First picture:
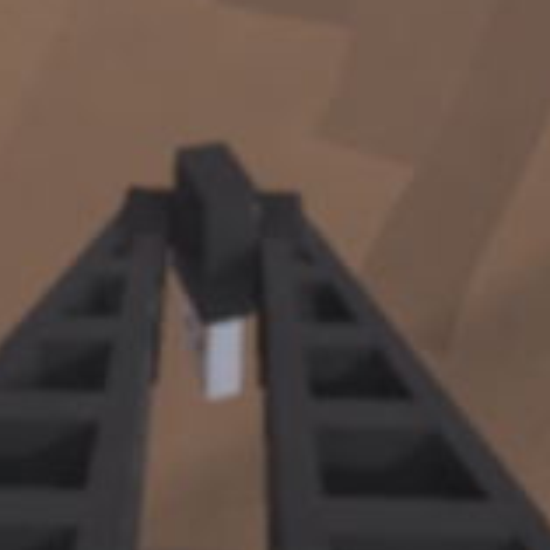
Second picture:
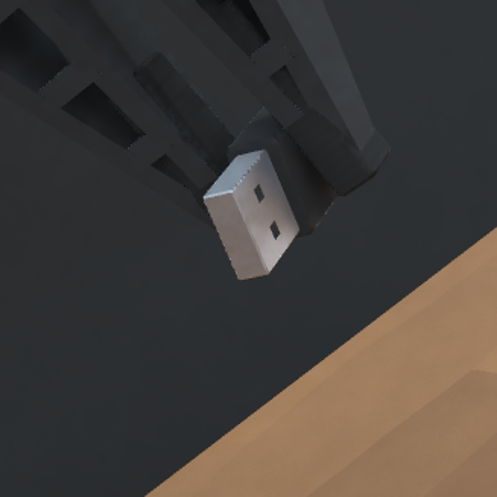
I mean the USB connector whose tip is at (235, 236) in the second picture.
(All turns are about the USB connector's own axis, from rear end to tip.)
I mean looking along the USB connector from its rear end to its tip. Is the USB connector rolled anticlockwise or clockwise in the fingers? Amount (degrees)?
anticlockwise, 20°

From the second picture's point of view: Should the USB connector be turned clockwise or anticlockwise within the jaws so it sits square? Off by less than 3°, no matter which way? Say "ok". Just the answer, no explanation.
anticlockwise

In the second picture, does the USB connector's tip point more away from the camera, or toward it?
toward
